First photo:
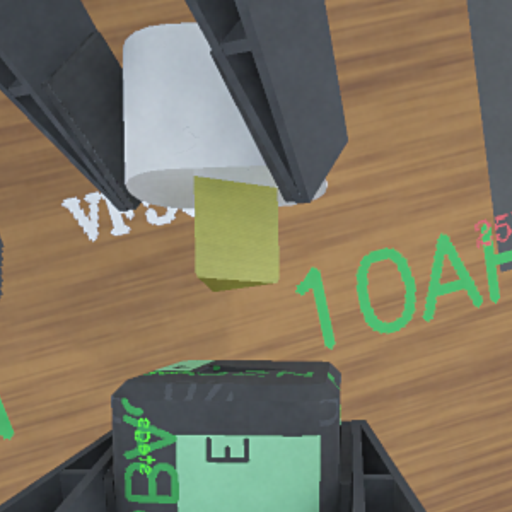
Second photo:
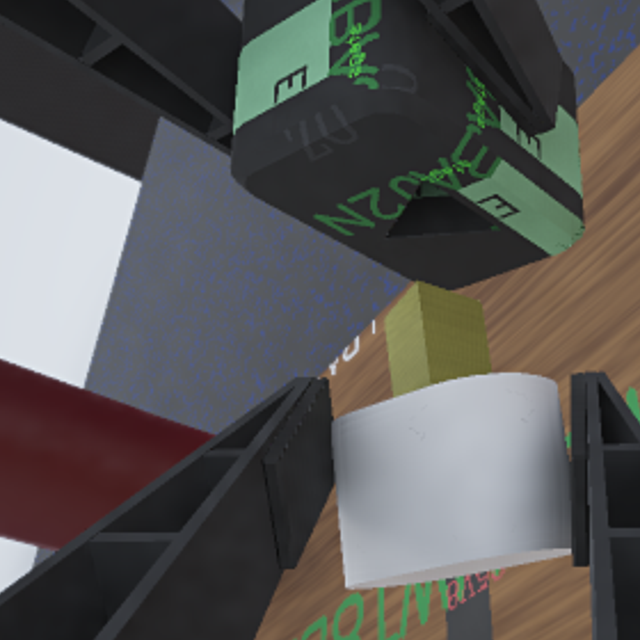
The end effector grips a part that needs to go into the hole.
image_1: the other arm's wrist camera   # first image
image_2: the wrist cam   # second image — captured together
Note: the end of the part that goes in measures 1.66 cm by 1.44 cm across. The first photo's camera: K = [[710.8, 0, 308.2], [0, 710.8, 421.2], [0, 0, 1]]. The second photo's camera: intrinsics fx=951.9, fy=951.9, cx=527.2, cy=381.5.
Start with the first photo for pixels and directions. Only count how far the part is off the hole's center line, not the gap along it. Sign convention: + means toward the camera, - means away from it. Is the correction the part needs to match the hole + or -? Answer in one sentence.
The correction is -.
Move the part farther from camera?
Yes
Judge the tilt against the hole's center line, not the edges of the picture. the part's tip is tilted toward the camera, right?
yes
